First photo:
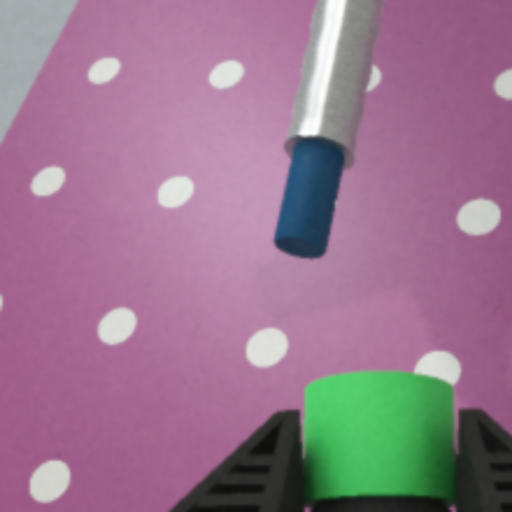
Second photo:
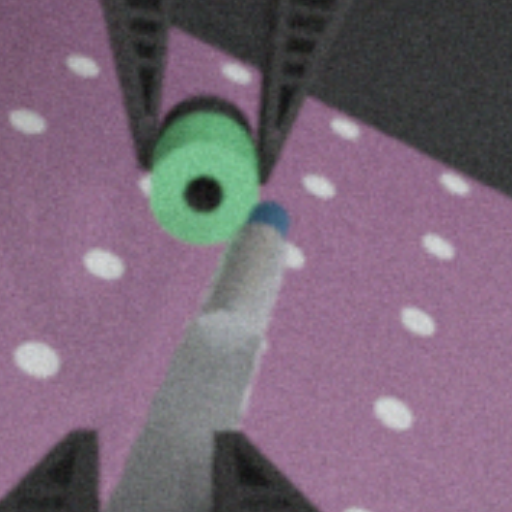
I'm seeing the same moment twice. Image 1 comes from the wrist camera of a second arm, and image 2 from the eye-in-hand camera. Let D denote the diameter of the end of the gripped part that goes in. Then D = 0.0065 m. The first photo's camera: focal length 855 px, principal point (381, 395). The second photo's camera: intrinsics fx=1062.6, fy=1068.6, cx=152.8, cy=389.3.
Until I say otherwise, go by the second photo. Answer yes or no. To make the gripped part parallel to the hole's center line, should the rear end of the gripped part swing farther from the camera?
yes
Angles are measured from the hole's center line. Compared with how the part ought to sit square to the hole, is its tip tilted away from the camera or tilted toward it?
Away from the camera
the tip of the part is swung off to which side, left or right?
right
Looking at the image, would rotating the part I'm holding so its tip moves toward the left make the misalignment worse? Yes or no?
No
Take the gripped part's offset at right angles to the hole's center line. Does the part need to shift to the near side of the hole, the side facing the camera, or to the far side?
far
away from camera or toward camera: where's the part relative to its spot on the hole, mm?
toward camera, 2.5 mm
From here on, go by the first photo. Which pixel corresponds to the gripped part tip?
(299, 248)
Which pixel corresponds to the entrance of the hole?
(379, 391)
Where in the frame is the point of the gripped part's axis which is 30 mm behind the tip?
(344, 31)
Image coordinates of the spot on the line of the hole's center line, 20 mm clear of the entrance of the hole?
(377, 237)
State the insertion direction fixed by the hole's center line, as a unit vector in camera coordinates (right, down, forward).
[0.01, 0.97, -0.25]
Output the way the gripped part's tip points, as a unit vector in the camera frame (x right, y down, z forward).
[-0.17, 0.96, -0.22]
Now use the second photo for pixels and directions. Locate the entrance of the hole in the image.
(203, 194)
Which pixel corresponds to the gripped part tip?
(268, 220)
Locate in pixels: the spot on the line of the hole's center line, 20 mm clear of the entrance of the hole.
(202, 248)
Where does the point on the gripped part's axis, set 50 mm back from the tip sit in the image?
(207, 386)
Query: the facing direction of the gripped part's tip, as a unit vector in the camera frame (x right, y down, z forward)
[0.23, -0.50, 0.84]
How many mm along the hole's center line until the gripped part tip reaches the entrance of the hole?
16.7 mm
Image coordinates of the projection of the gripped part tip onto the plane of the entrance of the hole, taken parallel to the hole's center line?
(264, 176)
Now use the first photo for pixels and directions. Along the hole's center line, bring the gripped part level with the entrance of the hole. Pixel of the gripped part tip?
(297, 382)
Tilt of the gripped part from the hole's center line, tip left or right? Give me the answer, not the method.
left
